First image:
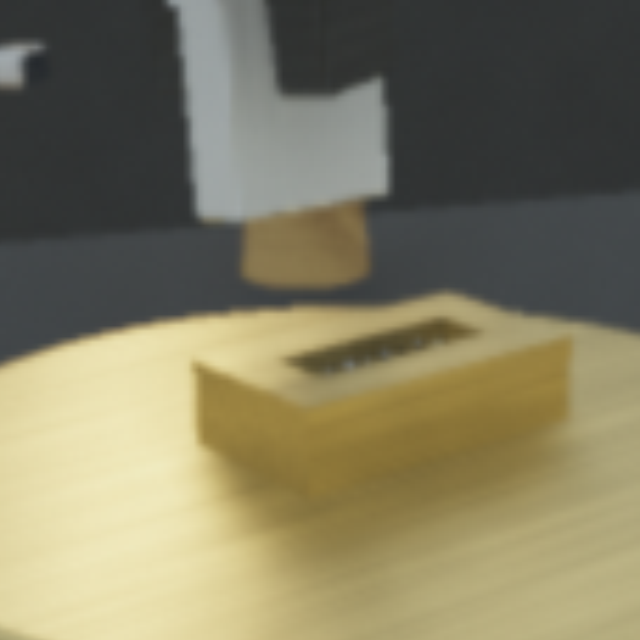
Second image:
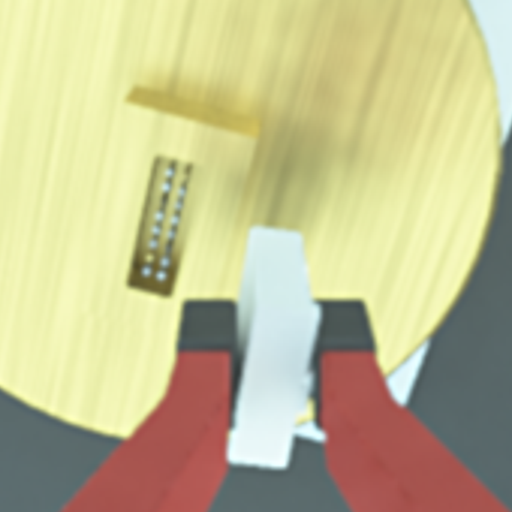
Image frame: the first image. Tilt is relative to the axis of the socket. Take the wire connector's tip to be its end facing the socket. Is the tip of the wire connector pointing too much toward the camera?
Yes
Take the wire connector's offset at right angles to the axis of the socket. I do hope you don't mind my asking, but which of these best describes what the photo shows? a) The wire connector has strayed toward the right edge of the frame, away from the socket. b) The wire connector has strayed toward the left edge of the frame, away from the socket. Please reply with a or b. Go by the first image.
b
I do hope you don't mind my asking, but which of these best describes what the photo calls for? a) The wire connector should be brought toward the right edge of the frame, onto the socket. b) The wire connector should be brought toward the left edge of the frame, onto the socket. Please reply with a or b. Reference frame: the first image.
a
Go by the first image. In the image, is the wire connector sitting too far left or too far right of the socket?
Left
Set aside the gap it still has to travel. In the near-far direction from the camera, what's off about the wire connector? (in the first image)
It's too far from the camera.
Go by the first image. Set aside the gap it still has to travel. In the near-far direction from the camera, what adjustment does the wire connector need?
Move it nearer the camera.
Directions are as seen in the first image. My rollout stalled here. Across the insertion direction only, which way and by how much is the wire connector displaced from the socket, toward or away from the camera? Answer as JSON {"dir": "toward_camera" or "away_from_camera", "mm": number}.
{"dir": "away_from_camera", "mm": 15}
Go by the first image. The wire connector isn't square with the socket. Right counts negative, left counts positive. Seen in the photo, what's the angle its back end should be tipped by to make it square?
-3°
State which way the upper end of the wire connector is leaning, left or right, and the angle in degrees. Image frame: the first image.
Left, 3 degrees
